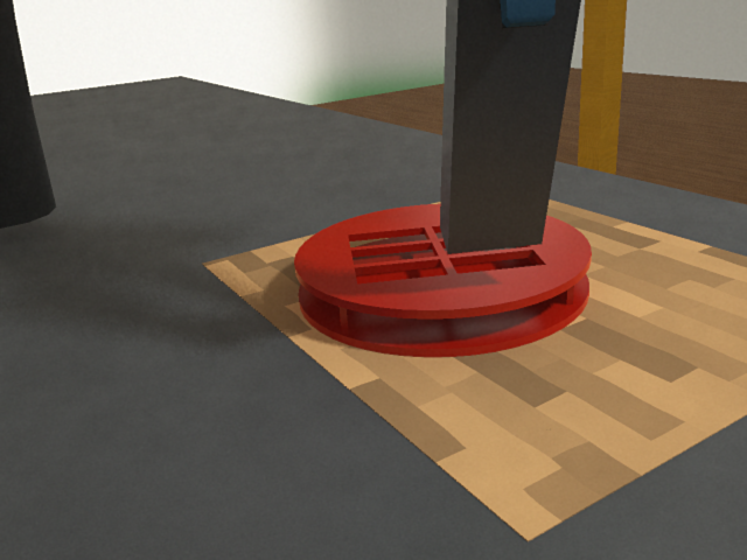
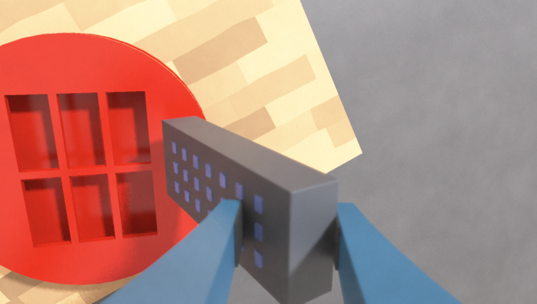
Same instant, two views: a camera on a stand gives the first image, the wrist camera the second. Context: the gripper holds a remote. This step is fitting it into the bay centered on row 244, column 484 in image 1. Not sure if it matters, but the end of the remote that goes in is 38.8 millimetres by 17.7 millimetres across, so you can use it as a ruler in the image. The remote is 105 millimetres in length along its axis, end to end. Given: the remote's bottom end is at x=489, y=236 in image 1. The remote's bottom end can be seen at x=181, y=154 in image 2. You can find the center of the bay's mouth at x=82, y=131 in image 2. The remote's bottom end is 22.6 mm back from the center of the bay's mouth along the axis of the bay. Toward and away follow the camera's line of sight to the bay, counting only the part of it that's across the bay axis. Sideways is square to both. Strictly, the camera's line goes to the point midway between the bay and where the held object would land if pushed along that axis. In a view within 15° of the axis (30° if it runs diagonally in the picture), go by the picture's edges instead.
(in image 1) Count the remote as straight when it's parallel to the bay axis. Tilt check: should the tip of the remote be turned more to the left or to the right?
right

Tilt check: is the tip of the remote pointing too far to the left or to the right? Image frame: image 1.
left

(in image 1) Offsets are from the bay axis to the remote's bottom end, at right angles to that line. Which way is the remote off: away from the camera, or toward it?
toward

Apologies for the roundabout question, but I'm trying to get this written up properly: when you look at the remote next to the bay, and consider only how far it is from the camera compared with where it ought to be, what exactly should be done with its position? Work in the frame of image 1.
Move it farther from the camera

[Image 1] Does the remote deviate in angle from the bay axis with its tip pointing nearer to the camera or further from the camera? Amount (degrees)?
further, 20°

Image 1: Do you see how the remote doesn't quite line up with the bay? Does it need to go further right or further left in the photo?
It needs to go further left.

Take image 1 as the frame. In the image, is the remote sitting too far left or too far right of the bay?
Right
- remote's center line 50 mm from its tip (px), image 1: x=499, y=130
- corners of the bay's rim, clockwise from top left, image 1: x=439, y=241, x=518, y=233, x=530, y=246, x=447, y=255
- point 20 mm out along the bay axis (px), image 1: x=483, y=205
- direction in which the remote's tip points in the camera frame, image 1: [0.03, 0.72, 0.69]
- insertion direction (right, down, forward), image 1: [0.07, 0.92, 0.39]
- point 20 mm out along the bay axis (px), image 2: x=73, y=141
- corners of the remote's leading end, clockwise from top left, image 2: x=161, y=119, x=195, y=115, x=198, y=186, x=166, y=193
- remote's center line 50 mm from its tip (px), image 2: x=226, y=186
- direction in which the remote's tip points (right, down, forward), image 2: [-0.55, -0.25, 0.79]
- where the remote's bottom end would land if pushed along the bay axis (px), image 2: x=180, y=143
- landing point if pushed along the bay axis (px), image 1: x=490, y=285
